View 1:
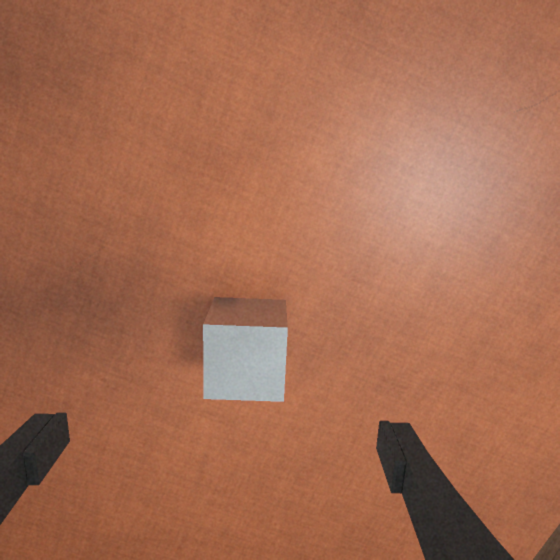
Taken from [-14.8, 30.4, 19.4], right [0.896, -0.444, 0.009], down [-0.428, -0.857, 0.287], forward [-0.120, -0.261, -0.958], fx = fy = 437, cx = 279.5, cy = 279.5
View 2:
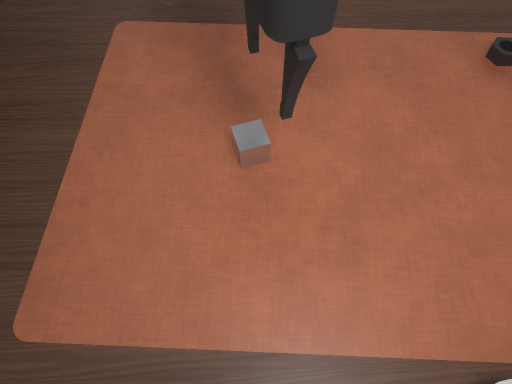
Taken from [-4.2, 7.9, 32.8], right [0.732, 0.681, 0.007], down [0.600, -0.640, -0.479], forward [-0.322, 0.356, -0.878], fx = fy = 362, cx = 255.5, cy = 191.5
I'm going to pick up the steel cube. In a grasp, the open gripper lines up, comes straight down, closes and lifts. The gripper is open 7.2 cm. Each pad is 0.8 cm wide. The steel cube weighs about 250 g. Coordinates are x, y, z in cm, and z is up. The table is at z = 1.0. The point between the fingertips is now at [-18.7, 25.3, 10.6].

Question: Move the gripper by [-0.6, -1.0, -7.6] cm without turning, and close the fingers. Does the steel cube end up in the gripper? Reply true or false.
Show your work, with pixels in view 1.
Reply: Open fingertips: [155, 337] and [332, 342]
Their height above the table: 2.0 cm
Way in: clear.
The fingers overlap it by 1.1 cm from their tips.
Width at the pads: 3.1 cm
Once gripped, the pads press on it head-on.
Weight: about 250 g
Center of mass: [247, 346], 0.5 cm horizontally from the middle of where it's gripped
The pads can hold that.
Answer: true

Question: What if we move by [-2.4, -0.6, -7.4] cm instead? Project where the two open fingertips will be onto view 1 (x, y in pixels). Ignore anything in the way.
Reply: [110, 350] and [288, 354]
